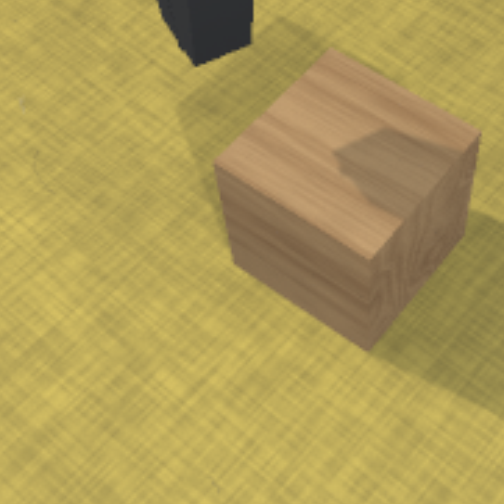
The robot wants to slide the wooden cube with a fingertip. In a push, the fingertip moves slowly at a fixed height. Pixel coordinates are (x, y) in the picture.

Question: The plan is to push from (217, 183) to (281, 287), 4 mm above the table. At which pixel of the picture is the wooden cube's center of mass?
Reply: (349, 201)

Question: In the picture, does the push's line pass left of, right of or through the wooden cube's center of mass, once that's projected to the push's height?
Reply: Left of it

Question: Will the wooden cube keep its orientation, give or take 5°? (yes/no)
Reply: no
